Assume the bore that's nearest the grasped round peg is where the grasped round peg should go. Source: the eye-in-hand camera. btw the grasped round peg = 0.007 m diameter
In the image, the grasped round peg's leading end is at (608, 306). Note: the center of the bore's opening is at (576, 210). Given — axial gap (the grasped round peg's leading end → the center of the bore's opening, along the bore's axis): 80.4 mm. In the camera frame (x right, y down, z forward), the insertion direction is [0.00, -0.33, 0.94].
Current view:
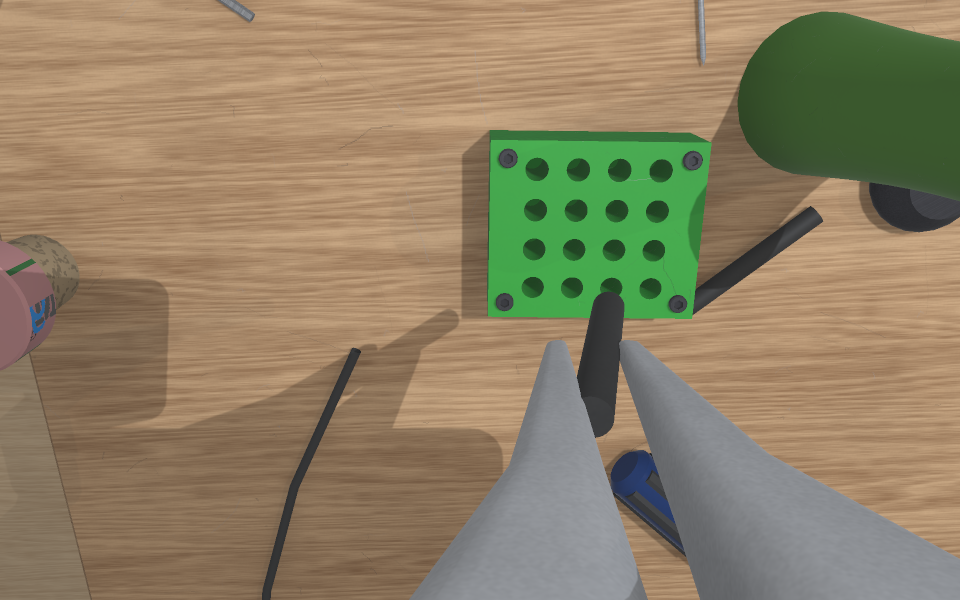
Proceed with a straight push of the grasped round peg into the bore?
No. Tilt the grasped round peg's back end 12° right, pivoting on its tip. Shift the grasped round peg 2 mm right and 4 mm up in the image. Then slide it straight in.
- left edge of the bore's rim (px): (564, 210)
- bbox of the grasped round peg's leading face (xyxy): [592, 291, 624, 321]
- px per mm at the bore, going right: 3.1
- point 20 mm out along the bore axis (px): (584, 225)
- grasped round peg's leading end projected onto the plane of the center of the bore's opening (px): (568, 222)
